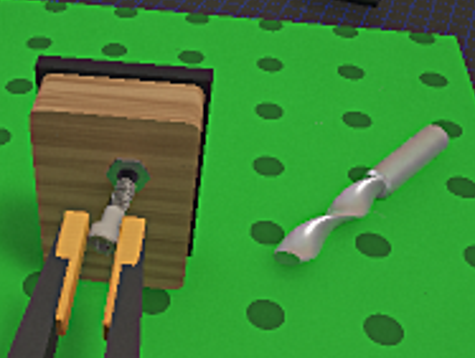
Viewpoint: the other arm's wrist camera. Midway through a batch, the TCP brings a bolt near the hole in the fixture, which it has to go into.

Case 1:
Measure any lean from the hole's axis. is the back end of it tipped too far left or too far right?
left
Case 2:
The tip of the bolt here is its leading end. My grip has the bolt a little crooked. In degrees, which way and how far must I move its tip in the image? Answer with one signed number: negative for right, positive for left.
9.4°
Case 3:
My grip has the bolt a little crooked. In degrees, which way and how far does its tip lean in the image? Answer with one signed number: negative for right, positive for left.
-9.4°
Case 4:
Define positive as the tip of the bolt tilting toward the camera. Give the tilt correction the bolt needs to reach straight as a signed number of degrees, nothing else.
-6.5
